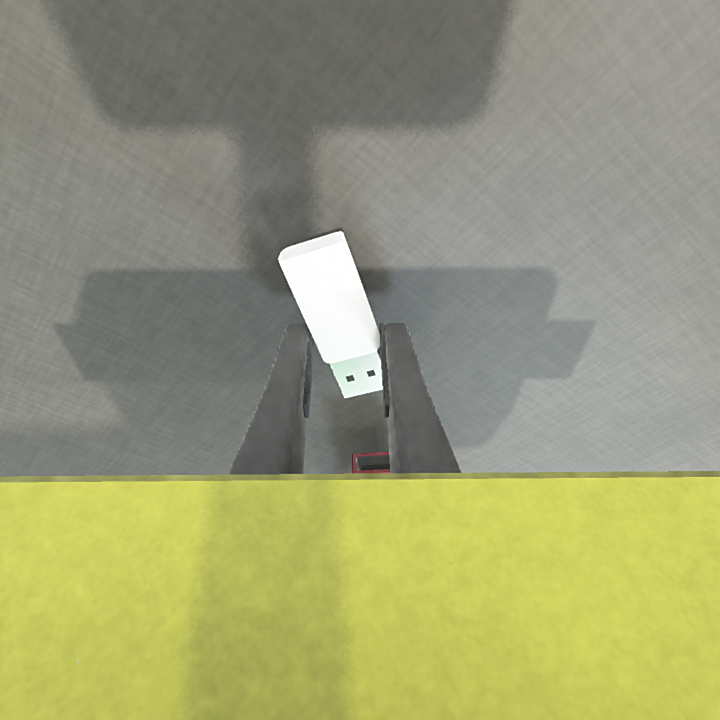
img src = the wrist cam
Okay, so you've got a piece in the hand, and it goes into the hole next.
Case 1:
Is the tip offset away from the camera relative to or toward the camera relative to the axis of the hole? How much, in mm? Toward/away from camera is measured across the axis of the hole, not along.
0 mm
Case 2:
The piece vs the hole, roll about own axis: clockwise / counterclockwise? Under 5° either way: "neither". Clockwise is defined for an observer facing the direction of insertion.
neither
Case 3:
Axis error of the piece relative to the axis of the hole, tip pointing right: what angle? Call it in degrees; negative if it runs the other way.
12
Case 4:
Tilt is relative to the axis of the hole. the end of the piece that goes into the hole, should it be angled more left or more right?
left
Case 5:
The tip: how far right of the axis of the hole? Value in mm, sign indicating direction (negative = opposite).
0
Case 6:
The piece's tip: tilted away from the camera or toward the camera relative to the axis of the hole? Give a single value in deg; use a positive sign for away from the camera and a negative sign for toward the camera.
-12
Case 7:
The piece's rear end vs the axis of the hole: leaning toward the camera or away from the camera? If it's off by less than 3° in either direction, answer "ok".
Away
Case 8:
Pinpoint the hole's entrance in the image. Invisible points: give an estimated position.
(376, 462)
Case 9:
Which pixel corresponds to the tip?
(367, 387)
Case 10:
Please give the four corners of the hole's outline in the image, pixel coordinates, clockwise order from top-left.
(356, 456), (396, 454), (398, 468), (356, 470)
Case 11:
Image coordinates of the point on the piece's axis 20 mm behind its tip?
(341, 322)
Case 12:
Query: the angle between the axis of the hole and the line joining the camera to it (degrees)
32°
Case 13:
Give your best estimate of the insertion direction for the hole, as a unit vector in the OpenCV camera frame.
[0.09, 0.69, 0.71]
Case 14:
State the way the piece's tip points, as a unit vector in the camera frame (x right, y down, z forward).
[0.31, 0.78, 0.54]
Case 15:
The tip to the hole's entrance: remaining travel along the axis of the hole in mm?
34 mm
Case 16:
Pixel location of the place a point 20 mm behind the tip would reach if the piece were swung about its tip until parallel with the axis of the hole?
(361, 329)
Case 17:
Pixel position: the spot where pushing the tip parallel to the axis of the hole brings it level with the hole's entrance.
(376, 462)
